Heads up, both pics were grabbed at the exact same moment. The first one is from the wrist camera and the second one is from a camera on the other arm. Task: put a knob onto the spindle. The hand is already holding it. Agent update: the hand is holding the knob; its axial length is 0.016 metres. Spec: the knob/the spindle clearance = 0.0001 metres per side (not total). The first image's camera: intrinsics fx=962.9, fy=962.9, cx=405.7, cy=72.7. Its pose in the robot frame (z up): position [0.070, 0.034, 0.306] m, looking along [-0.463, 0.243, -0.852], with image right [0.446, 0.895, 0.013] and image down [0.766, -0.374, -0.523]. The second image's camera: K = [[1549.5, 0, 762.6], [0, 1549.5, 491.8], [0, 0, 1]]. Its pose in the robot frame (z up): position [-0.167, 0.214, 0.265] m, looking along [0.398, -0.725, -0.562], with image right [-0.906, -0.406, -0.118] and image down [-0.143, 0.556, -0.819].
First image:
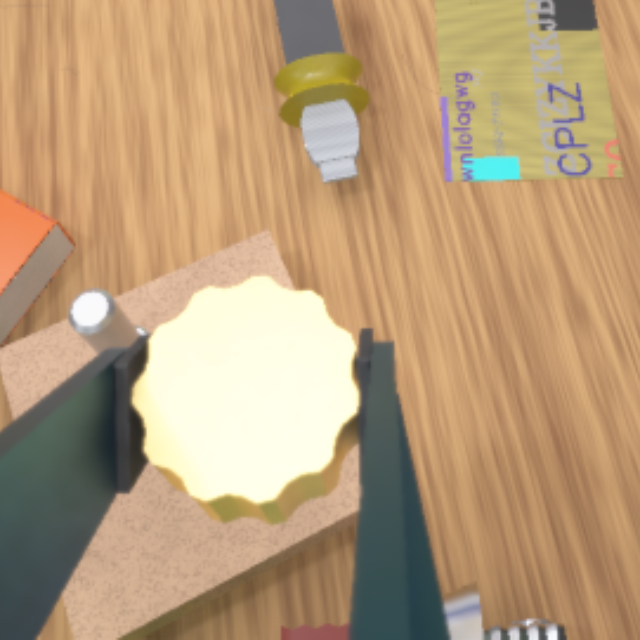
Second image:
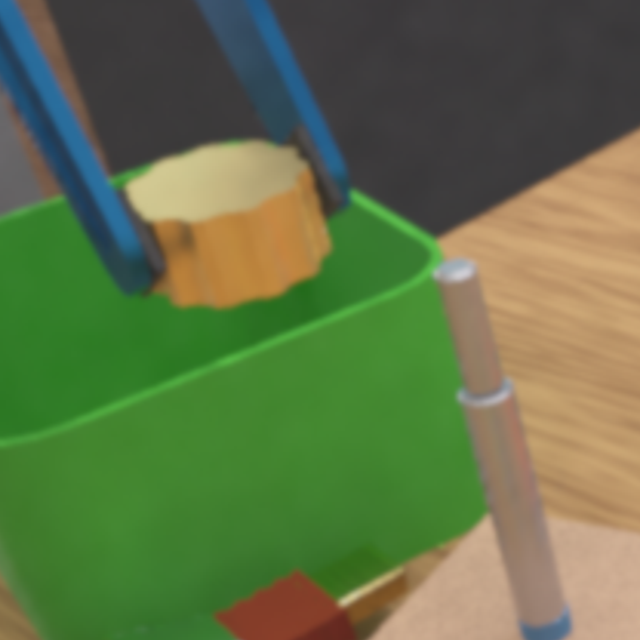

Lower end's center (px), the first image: [261, 415]
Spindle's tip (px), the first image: [89, 308]
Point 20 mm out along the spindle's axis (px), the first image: [54, 267]
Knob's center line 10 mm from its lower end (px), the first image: [252, 395]
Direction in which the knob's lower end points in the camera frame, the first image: [0.00, 0.57, 0.82]
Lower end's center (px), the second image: [241, 263]
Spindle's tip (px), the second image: [454, 266]
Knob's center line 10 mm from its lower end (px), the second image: [225, 212]
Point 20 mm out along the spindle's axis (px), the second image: [427, 162]
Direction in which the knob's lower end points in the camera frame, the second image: [0.08, 0.80, 0.59]
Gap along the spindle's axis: 7.4 mm
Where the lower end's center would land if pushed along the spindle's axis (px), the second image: [254, 300]
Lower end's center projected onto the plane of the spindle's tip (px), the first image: [266, 425]

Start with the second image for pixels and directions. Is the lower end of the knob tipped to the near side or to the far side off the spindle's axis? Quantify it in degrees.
3° to the far side

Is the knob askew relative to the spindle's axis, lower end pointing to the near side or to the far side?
Far side

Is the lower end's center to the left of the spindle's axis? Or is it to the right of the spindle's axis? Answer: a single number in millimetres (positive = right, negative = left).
-35.6
